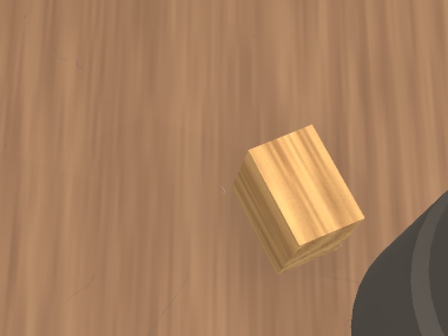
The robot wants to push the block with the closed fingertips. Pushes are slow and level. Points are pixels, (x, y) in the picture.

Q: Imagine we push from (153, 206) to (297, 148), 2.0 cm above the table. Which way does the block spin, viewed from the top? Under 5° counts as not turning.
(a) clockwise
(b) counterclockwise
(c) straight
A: a
